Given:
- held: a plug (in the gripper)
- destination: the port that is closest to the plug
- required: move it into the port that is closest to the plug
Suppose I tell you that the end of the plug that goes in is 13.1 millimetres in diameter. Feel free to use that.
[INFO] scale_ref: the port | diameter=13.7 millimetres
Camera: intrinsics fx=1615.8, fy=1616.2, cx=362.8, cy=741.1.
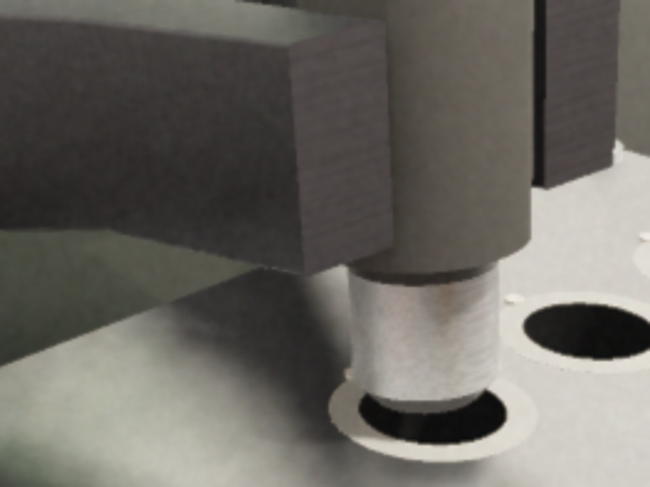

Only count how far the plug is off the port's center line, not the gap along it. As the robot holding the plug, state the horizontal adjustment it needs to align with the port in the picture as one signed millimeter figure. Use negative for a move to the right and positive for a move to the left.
-0.7 mm
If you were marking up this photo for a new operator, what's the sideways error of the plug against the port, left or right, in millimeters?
Left, 0.7 mm
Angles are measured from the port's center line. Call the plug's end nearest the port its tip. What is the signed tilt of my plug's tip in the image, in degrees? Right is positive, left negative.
5°
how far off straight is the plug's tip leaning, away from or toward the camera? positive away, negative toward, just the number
-4°
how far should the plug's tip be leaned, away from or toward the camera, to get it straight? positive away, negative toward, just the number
+4°
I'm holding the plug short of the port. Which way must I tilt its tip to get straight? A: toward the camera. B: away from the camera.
B
